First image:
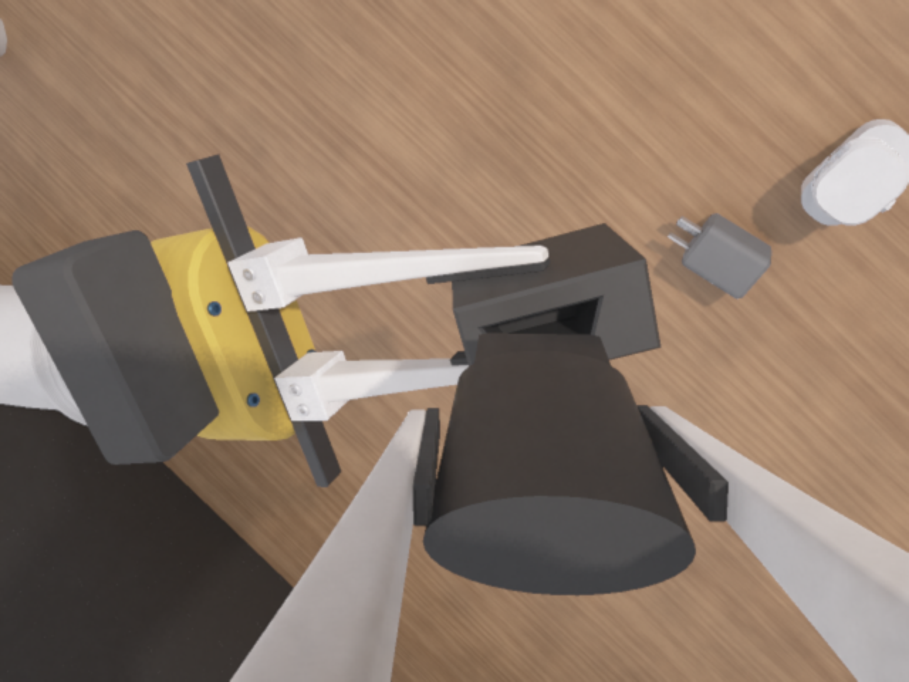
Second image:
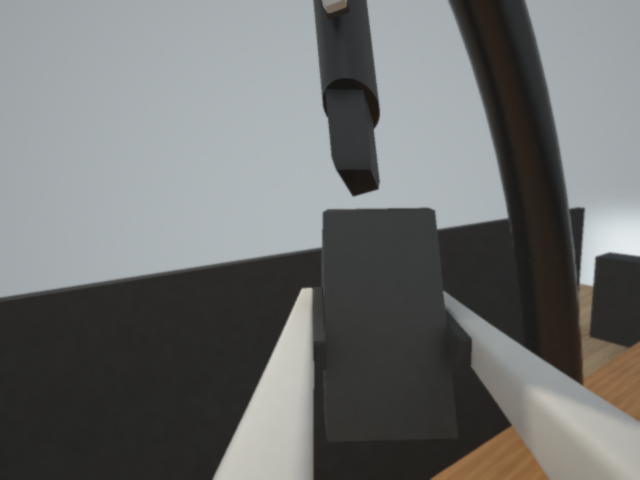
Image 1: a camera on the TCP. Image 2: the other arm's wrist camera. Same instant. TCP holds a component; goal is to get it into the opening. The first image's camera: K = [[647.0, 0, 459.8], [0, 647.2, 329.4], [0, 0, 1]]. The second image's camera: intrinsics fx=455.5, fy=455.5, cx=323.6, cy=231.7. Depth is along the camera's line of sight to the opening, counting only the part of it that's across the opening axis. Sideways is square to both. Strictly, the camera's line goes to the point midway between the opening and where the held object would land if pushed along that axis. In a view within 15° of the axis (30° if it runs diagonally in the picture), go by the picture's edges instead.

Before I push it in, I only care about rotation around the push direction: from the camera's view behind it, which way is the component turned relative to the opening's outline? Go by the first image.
Clockwise
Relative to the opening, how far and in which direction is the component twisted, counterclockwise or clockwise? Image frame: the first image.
It's twisted 14.2° clockwise.
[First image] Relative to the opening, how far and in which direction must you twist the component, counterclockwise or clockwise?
Twist it 14.2° counterclockwise.
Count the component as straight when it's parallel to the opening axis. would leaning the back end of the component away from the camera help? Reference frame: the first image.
yes
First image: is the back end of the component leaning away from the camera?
no
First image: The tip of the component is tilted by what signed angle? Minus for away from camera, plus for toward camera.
-4.1°
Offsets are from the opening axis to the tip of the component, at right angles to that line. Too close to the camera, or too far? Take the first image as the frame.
Too close.
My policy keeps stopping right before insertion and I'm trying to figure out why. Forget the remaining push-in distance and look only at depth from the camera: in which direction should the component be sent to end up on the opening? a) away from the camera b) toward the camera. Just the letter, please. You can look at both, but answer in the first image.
a
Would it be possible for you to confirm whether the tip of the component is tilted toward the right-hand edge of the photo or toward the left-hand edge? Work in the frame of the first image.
It is tilted toward the right-hand edge.
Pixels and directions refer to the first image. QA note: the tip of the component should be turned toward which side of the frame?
Left
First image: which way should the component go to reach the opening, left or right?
right
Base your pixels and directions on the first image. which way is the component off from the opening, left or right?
left
